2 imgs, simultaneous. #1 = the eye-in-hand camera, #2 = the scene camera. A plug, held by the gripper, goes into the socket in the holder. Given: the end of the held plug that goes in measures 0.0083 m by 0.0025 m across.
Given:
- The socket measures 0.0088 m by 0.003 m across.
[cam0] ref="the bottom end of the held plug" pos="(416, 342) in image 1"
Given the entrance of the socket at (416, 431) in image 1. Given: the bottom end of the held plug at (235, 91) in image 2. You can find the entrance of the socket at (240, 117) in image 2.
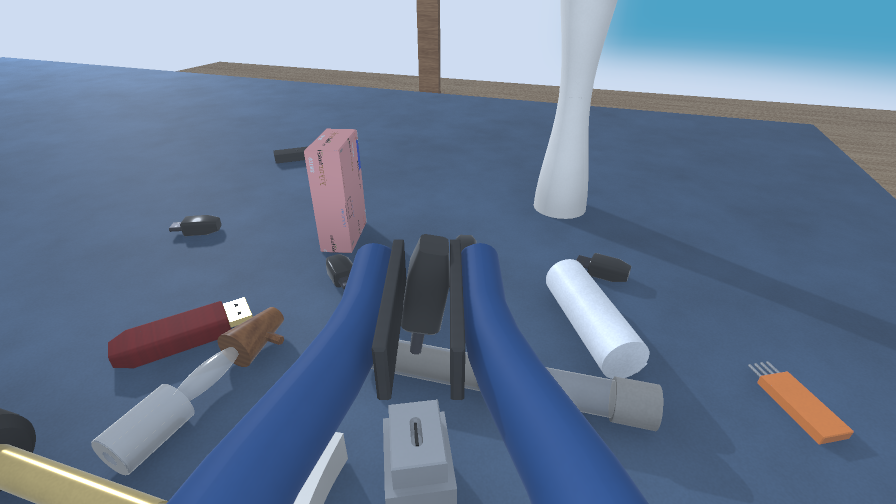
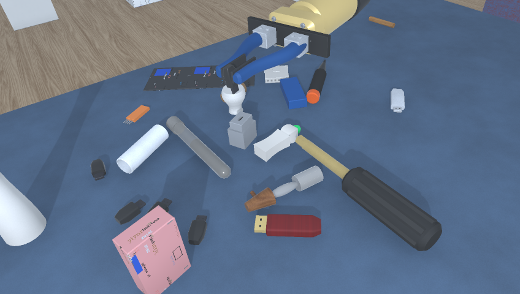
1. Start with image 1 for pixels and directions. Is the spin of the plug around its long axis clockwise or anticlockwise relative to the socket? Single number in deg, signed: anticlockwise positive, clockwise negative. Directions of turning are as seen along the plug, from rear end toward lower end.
-8

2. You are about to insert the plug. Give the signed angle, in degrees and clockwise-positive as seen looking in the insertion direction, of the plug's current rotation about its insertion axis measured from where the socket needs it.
+8°

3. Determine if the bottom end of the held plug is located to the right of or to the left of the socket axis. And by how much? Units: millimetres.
Right, 1.1 mm

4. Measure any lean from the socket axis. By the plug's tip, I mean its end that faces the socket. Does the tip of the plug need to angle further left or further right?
Further right

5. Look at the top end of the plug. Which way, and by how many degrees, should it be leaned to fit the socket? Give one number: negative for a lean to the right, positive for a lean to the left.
+10°

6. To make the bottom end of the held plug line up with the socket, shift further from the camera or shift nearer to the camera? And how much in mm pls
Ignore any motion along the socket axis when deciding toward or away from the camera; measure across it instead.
Nearer, 0.9 mm

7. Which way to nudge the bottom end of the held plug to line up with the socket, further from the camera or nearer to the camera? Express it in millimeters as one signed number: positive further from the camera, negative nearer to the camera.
-0.9

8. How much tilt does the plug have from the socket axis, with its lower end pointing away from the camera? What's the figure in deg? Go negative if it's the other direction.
-1

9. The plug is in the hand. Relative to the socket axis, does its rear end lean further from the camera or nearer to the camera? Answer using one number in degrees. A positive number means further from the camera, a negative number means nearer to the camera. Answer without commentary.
1
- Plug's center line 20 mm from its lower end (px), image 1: (430, 266)
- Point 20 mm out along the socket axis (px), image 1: (413, 375)
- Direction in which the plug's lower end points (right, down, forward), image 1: [-0.18, 0.86, 0.48]
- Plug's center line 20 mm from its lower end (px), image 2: (229, 71)
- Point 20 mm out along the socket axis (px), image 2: (238, 100)
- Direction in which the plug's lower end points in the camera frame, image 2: [0.23, 0.78, 0.58]
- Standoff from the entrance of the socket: 29.0 mm
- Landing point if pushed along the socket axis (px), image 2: (239, 118)
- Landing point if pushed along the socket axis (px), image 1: (420, 427)

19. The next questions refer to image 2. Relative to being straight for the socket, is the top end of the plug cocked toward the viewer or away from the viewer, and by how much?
Away from the viewer, 5°

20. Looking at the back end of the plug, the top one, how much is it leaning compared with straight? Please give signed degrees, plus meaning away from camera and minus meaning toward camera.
+5°

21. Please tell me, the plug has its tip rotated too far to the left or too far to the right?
Too far to the right.
